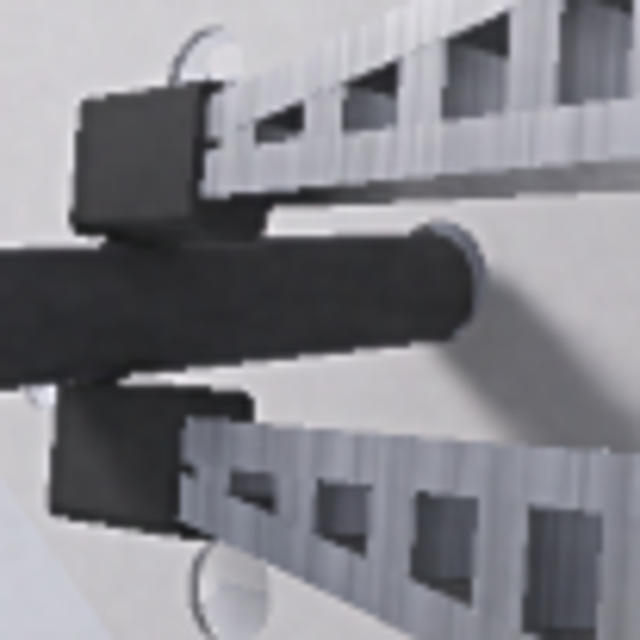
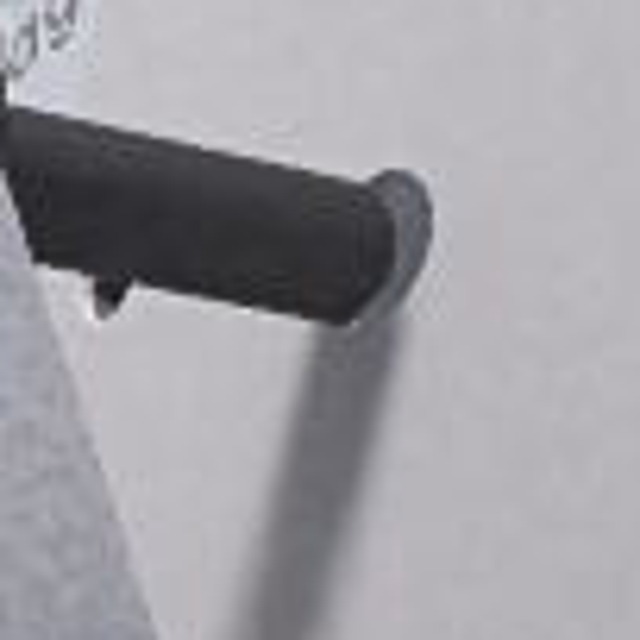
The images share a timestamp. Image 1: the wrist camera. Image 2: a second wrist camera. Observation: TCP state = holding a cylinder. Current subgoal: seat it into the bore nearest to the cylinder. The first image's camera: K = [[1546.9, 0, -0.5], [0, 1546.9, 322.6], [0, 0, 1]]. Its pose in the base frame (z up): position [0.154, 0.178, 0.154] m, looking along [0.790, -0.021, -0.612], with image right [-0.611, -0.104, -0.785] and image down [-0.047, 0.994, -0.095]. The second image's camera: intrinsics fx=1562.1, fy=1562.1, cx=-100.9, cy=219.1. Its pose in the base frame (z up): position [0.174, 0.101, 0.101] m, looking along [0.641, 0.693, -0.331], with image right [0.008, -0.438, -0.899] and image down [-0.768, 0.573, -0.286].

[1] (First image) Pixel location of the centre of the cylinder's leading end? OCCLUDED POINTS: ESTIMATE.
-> [436, 286]
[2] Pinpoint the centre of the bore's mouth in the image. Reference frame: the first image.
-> [432, 283]
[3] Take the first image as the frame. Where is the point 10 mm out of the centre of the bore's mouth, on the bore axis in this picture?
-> [365, 270]
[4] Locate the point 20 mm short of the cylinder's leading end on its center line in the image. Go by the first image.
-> [293, 297]
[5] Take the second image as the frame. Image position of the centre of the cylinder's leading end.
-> [366, 257]
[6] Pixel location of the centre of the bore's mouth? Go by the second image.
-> [375, 246]
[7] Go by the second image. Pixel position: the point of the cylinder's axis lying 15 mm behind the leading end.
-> [178, 217]
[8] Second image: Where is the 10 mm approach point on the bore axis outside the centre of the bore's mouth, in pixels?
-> [264, 207]
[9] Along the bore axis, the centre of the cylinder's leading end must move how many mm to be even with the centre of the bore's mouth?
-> 1 mm
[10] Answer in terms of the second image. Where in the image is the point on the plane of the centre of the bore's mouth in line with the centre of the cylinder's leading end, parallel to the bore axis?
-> [374, 260]
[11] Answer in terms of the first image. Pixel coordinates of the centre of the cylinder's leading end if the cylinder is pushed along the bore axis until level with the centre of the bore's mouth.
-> [441, 287]
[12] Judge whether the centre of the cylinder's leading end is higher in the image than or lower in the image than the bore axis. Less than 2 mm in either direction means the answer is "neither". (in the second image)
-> neither
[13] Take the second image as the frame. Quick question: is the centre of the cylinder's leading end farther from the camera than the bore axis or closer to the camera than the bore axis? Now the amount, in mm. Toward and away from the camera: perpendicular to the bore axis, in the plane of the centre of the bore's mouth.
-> 0 mm
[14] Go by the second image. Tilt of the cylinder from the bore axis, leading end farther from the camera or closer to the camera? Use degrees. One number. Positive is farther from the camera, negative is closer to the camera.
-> -6.2
